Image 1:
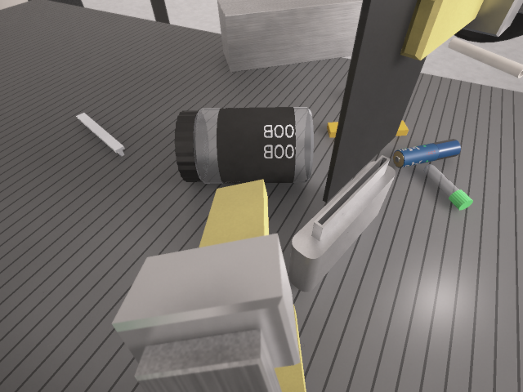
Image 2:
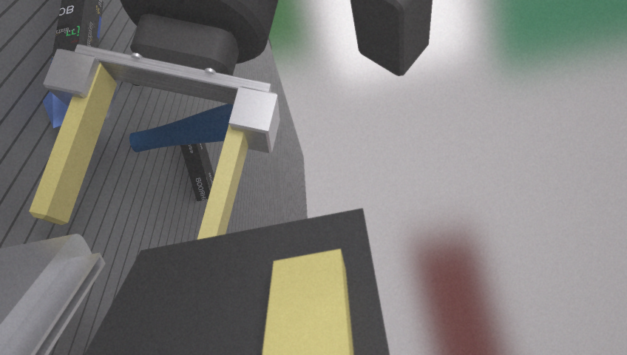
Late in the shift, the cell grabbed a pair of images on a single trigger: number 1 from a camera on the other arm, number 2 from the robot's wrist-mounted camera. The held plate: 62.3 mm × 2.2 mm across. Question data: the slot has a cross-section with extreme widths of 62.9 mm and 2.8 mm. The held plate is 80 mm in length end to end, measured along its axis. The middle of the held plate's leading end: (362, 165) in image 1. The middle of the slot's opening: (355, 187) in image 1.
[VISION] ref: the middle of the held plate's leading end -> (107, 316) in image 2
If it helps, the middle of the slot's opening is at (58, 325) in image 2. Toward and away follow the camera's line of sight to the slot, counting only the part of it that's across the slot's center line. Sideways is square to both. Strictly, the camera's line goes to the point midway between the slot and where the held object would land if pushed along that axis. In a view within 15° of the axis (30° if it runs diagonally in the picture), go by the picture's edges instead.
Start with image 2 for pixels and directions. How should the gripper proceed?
It's lined up and straight, so guide it straight in.
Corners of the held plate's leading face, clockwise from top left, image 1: (323, 200), (390, 135), (394, 137), (327, 202)
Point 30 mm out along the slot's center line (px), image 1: (370, 141)
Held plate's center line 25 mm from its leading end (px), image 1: (376, 121)
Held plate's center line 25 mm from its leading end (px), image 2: (187, 302)
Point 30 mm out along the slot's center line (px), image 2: (153, 308)
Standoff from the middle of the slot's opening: 16 mm
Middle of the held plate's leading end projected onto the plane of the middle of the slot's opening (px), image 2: (59, 325)
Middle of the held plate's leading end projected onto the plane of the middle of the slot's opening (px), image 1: (355, 187)
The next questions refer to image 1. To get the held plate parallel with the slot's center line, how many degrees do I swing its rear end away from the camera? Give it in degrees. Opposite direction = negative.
0
